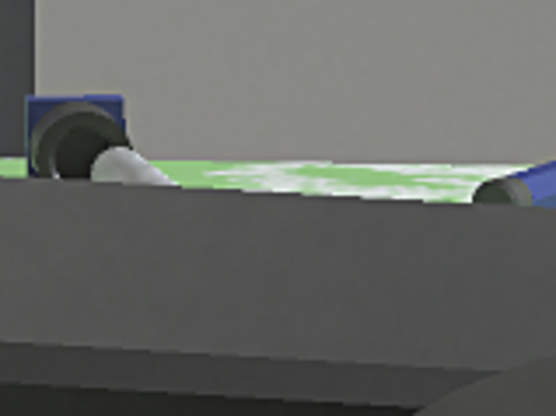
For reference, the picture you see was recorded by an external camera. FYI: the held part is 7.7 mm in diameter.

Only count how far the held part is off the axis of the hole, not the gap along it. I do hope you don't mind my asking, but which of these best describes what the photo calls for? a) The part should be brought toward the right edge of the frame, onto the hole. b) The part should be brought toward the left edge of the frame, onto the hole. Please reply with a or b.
b
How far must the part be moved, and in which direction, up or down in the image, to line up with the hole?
3.1 mm down
